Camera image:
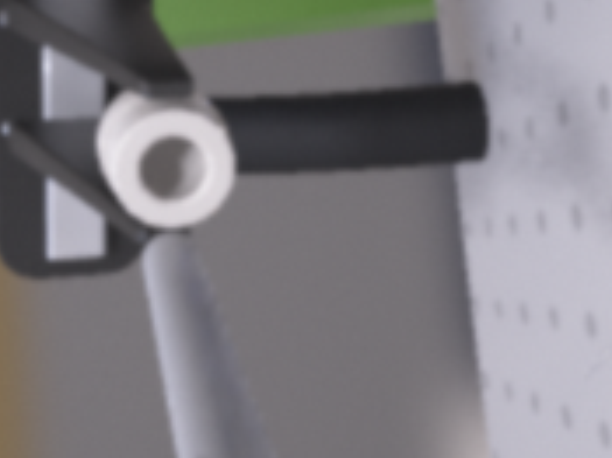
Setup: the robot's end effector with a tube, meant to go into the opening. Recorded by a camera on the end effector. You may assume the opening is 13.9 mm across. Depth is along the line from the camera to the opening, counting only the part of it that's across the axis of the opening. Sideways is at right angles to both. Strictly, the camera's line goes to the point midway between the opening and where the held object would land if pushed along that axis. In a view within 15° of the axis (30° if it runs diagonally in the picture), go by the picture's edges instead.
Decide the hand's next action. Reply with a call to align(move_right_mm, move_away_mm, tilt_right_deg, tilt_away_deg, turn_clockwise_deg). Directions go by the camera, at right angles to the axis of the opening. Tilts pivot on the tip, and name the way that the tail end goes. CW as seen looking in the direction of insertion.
align(7.4, -16.3, 1, 5, 0)
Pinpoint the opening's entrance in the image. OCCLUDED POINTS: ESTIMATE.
[174, 170]
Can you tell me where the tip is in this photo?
[171, 259]
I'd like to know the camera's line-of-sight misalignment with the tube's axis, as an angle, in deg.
18
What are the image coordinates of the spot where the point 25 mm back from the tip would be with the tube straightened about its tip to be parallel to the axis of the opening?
[190, 310]
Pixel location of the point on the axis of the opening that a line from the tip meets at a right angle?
[176, 175]
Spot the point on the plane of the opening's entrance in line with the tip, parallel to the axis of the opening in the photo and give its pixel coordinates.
[169, 253]
